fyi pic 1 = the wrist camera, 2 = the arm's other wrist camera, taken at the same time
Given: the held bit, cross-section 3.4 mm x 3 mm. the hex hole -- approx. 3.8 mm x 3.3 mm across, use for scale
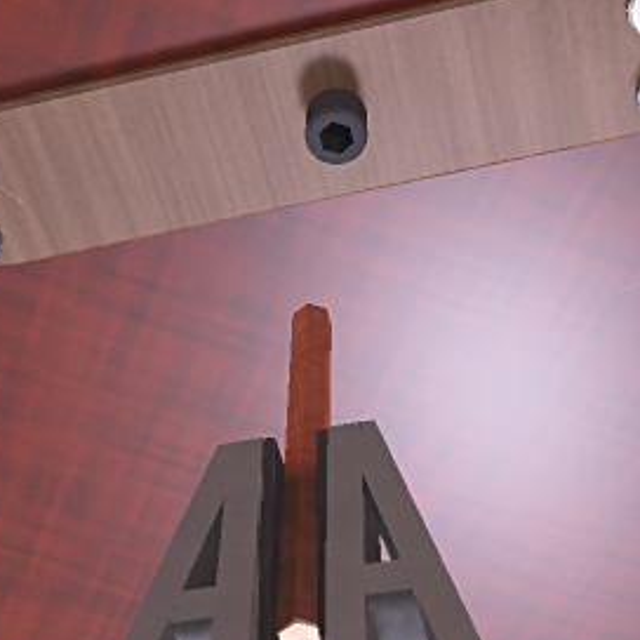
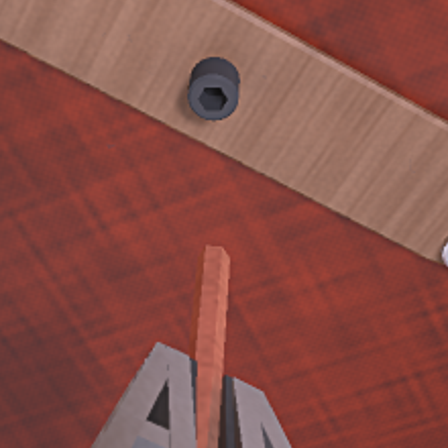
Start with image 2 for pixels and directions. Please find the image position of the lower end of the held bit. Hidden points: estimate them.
(213, 256)
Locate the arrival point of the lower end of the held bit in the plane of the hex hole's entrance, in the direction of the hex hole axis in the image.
(226, 106)
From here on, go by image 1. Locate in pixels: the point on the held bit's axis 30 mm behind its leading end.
(303, 568)
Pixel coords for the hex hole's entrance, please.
(336, 138)
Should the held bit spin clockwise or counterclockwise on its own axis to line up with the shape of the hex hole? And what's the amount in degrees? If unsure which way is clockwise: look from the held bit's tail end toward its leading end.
Counterclockwise, 1.2 deg
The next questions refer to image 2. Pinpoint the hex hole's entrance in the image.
(213, 99)
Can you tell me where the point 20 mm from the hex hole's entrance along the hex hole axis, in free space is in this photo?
(204, 184)
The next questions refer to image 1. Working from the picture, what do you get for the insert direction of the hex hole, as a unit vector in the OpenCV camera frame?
[0.02, -0.59, 0.80]
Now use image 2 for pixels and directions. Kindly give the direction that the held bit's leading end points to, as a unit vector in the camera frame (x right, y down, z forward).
[0.04, -0.66, 0.75]
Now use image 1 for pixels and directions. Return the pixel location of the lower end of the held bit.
(312, 318)
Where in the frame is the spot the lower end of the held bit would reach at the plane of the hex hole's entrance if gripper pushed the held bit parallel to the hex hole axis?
(318, 141)
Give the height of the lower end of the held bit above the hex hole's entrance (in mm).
32.7 mm
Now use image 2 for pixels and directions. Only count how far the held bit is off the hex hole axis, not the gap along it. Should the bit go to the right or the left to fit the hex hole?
It should go to the left.
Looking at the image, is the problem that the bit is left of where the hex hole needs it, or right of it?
It's right of it.
